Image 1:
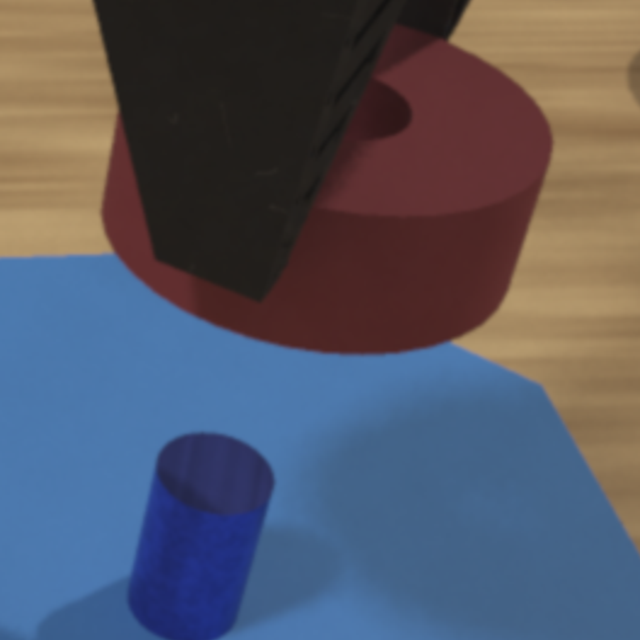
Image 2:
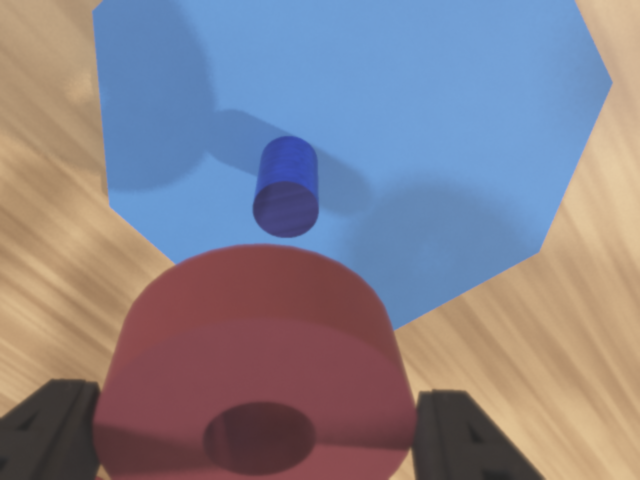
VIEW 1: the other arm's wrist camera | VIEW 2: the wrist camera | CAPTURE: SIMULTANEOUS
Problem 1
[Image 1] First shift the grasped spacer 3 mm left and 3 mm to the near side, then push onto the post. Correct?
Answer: No. That move goes the wrong way. Swing the grasped spacer's rear end 5° to the near side, pivoting on its leading end. Shift the grasped spacer 3 mm left and 3 mm to the far side. Then slide it straight on.
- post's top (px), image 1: (215, 472)
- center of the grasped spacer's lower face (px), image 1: (302, 237)
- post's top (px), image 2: (285, 210)
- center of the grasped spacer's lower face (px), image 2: (260, 355)
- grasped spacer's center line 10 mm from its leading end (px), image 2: (260, 404)
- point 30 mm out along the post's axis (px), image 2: (279, 301)
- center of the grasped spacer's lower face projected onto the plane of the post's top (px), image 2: (273, 224)
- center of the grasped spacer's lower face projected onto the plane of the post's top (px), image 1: (234, 497)
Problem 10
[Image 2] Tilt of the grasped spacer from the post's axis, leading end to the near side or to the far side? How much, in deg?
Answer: far side, 2°
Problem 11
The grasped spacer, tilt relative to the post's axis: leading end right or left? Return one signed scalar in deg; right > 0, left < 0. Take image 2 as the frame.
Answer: -4
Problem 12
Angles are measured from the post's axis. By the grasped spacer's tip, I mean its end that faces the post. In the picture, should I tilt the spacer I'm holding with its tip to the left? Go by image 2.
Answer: No
